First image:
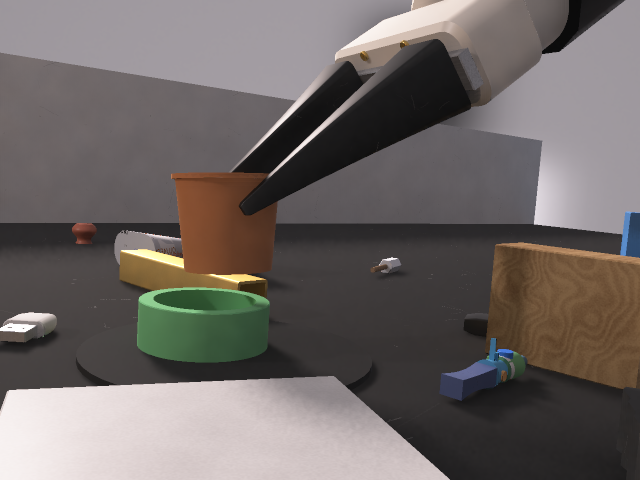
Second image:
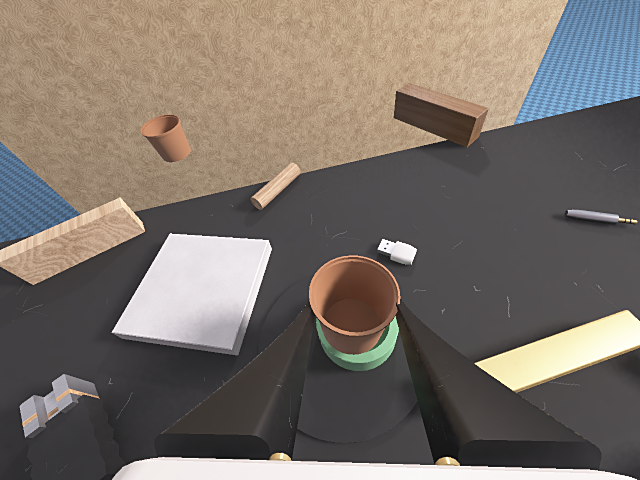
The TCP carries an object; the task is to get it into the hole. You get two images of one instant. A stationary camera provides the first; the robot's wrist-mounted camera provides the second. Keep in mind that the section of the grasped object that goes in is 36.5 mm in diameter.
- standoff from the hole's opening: 1.3 cm
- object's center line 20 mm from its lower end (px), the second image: [352, 309]
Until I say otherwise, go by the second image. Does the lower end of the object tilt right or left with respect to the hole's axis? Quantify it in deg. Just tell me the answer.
left, 3°
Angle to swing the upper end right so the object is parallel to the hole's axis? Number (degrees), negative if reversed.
-3
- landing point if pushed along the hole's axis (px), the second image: [352, 332]
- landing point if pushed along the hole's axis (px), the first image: [226, 300]
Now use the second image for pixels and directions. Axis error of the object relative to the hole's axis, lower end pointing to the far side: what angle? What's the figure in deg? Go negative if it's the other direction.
-2
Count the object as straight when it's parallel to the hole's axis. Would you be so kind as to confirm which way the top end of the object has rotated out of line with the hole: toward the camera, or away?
Away
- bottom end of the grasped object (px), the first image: [228, 269]
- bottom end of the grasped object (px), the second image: [351, 324]
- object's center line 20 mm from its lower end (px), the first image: [228, 222]
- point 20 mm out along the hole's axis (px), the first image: [207, 252]
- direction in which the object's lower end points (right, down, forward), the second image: [0.05, 0.64, 0.77]
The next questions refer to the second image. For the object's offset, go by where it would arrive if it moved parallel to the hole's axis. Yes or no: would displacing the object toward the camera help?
No
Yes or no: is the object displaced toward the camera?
Yes
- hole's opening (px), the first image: [205, 299]
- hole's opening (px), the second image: [356, 320]
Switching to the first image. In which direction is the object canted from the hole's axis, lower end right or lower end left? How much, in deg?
right, 3°
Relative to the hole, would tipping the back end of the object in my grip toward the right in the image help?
Yes
